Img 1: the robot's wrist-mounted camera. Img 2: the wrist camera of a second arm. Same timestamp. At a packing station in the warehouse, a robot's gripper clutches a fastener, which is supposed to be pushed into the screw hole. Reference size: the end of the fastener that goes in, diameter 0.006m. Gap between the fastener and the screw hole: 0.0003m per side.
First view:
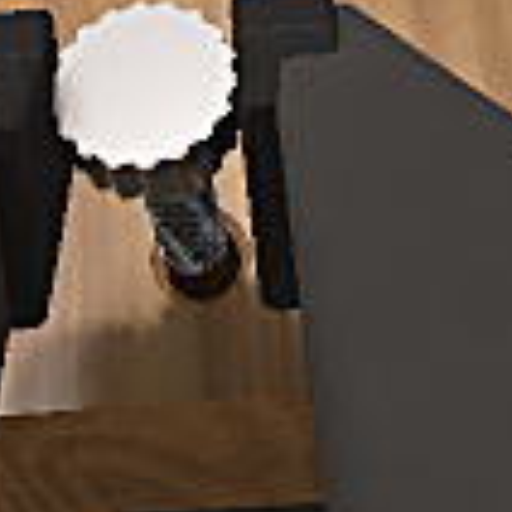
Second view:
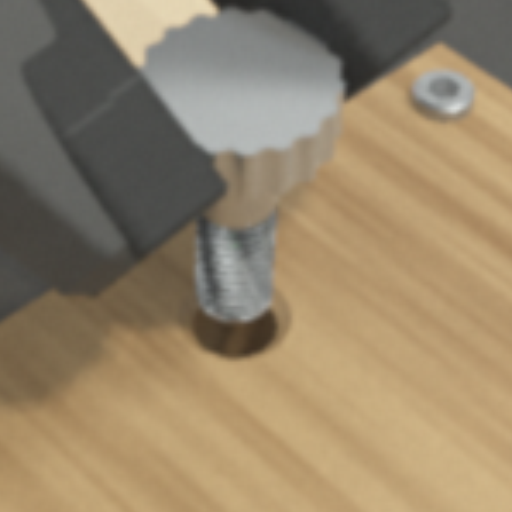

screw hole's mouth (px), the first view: (200, 256)
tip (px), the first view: (194, 241)
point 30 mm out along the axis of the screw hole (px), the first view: (121, 56)
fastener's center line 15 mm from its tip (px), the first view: (161, 140)
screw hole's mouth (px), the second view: (234, 316)
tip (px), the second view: (234, 293)
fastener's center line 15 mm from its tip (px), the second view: (237, 158)
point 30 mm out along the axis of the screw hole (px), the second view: (236, 18)
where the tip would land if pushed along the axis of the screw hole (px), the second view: (234, 316)
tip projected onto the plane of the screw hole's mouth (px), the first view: (200, 256)
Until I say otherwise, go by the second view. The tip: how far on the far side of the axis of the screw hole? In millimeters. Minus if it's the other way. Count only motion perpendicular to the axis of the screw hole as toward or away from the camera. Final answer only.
0.0
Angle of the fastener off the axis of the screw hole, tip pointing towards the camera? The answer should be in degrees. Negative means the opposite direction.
-2
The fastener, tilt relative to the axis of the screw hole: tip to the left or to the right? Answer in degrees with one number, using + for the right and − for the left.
-1
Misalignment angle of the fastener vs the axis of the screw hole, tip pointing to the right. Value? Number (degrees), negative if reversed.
-1
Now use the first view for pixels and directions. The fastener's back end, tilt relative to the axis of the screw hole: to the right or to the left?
right
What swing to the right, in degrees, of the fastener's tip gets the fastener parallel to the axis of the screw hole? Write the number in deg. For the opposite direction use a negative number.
2
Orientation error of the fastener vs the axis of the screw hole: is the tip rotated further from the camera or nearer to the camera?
nearer
